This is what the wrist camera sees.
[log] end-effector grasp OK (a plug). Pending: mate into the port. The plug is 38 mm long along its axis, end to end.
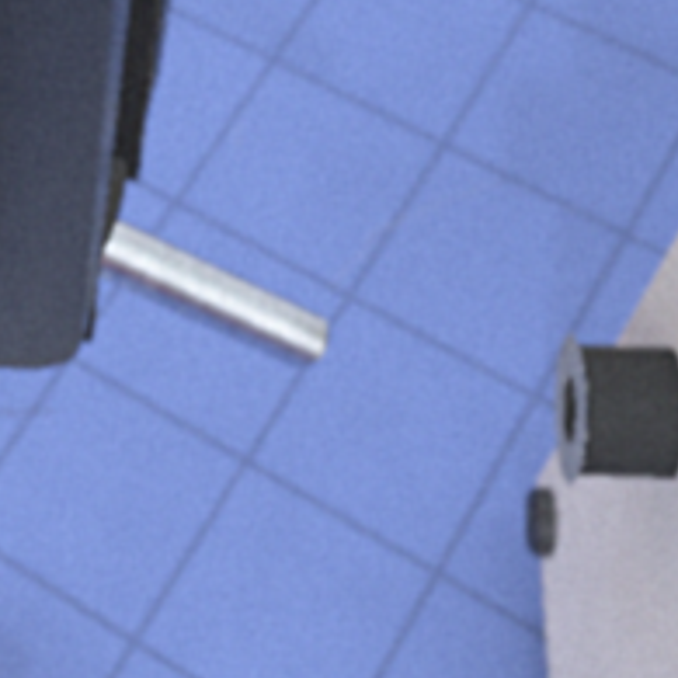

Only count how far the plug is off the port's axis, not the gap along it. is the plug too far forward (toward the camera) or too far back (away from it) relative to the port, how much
too far forward, 3.3 mm
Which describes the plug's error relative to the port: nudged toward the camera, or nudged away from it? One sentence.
It's nudged toward the camera.
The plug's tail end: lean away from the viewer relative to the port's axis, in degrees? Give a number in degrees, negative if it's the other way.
-25
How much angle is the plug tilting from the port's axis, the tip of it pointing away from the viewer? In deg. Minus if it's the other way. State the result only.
+25
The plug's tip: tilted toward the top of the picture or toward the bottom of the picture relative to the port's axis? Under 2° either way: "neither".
down
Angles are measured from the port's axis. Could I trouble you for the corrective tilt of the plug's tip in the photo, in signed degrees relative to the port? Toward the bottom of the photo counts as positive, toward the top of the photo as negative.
-21°
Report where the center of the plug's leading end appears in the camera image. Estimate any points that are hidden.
x=316, y=345
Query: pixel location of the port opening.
x=570, y=409
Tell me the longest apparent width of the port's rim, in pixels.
69 px
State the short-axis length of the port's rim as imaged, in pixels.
14 px
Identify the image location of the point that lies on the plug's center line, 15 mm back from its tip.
x=123, y=254
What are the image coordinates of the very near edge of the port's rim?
x=577, y=410
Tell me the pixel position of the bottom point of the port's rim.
x=570, y=444
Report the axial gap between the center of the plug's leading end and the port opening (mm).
17.1 mm
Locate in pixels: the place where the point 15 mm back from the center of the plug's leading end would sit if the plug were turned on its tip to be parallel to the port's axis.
x=92, y=338
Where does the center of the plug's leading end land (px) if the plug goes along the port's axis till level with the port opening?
x=580, y=354
